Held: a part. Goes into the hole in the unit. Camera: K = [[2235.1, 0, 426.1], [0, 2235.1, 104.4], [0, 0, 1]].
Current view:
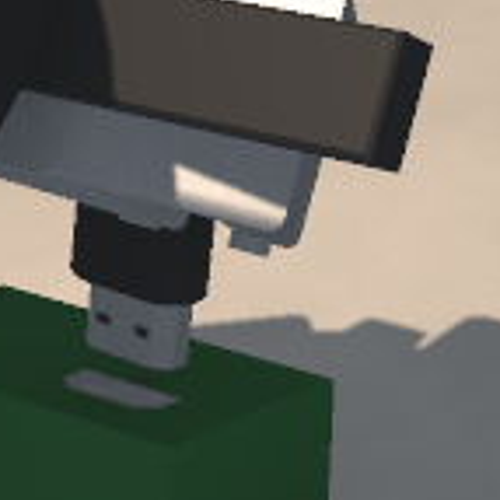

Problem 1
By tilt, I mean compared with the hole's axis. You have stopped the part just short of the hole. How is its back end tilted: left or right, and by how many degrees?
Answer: Right, 4°
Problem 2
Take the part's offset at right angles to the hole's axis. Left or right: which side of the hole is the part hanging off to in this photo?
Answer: right
